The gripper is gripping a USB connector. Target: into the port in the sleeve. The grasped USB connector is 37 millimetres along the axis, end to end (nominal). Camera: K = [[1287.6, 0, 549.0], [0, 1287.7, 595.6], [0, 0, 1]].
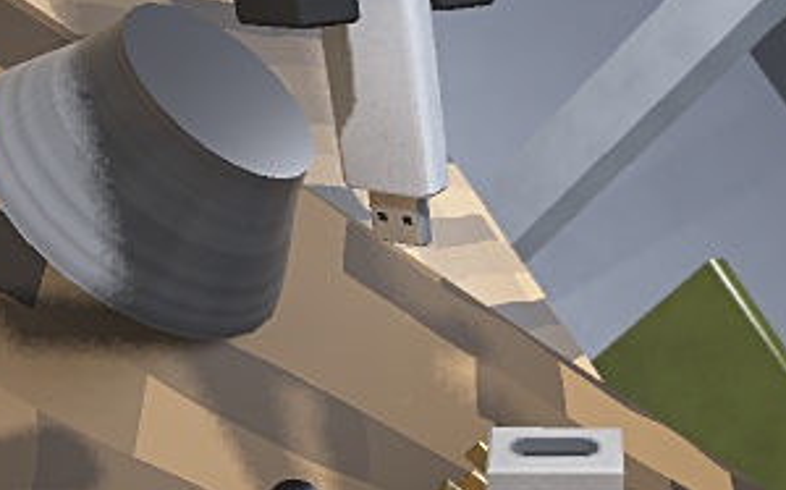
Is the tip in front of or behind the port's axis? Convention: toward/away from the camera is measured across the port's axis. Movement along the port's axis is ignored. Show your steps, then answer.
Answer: Tip at (403, 240), port at (555, 447)
Gap along the axis ≈ 2.0 mm
Pushed straight in, it lands at (404, 254)
Its miss has a component of 195.2 px away from the viewer
Scale that way ≈ 4.31 px/mm
Offset = 195.2 / 4.31 = 45.3 mm
Answer: behind
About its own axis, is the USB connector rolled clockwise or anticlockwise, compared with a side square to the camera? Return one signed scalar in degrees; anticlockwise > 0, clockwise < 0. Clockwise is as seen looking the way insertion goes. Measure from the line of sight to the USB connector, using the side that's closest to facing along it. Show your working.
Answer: Across its tip, its midline runs from (376, 235) to (431, 244)
Square to the camera, that would run from (371, 243) to (435, 236)
So it's rolled about 35° clockwise
Answer: -35
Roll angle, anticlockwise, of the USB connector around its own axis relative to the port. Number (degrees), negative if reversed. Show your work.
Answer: Across its tip, its midline runs from (376, 235) to (431, 244)
Matched to the port, that would run from (371, 241) to (435, 238)
So it's rolled about 27° clockwise
Answer: -27
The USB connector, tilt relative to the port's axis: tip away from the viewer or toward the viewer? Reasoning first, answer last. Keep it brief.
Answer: If it were straight, the USB connector would be seen about 65° from end-on
It's seen about 68° from end-on
Its rear end leans 68 - 65 = 3° away from the viewer, so its tip points toward the viewer
Answer: toward
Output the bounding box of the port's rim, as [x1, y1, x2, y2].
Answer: [511, 438, 598, 456]
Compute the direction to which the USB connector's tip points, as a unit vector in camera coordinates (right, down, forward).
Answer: [0.05, 0.78, 0.62]
